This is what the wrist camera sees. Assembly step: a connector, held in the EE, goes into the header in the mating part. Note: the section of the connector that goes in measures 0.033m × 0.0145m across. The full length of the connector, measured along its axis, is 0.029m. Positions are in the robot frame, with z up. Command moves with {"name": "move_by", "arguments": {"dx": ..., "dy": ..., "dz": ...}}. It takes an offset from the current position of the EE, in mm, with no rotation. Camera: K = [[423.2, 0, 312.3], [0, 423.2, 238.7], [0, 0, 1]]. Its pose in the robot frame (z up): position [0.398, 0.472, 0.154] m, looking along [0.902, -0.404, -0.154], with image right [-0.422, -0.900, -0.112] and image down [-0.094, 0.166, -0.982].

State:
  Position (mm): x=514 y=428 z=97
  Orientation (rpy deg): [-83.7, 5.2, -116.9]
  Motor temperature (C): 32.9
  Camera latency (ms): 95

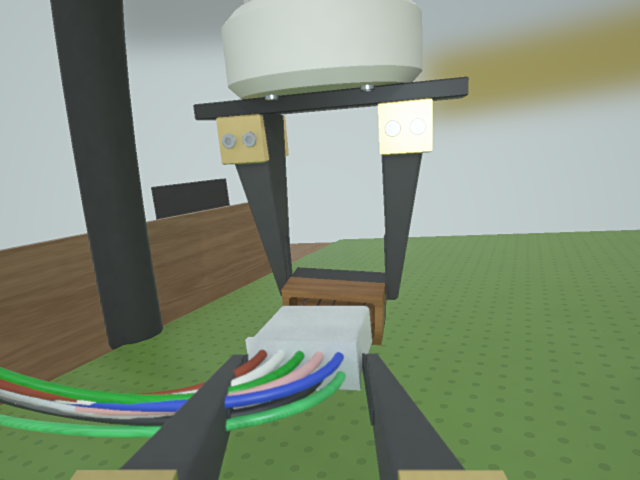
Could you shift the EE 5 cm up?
{"name": "move_by", "arguments": {"dx": 0, "dy": 0, "dz": 50}}
